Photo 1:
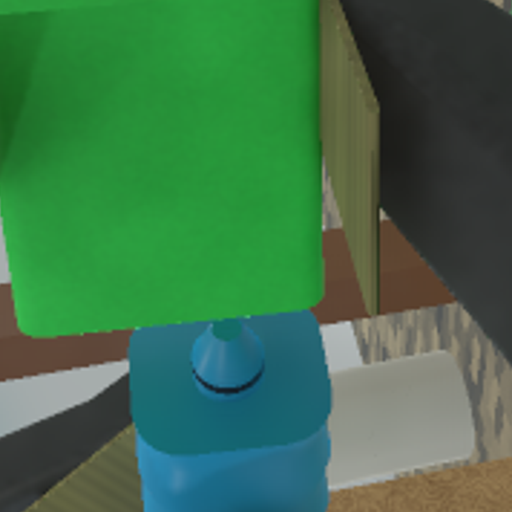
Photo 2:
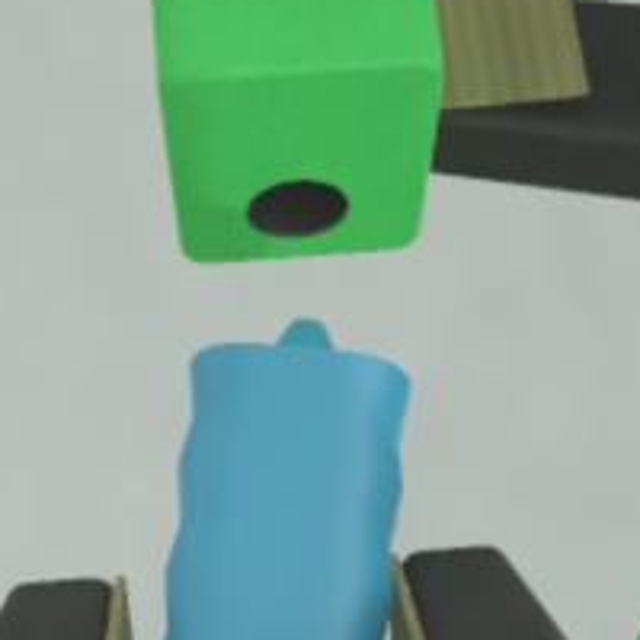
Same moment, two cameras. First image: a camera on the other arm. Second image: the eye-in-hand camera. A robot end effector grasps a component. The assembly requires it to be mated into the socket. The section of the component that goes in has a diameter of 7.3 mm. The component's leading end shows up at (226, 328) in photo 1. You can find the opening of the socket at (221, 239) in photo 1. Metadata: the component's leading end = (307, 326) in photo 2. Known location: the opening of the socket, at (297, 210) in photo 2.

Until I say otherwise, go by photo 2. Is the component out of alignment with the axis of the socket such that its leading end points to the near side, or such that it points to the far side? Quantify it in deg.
0°
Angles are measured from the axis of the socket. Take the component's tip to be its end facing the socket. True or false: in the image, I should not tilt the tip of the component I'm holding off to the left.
False
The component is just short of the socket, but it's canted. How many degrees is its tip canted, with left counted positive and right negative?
-10°
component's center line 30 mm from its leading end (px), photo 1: (234, 495)
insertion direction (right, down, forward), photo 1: [-0.04, -0.88, -0.47]
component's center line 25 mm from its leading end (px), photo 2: (279, 610)
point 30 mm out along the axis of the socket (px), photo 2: (330, 538)
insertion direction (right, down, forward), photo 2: [-0.09, -0.96, 0.26]
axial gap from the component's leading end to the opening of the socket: 11.1 mm
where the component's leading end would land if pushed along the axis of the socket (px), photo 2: (296, 210)
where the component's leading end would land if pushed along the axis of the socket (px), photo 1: (221, 238)
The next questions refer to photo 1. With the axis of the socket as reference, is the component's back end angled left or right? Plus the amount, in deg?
0°
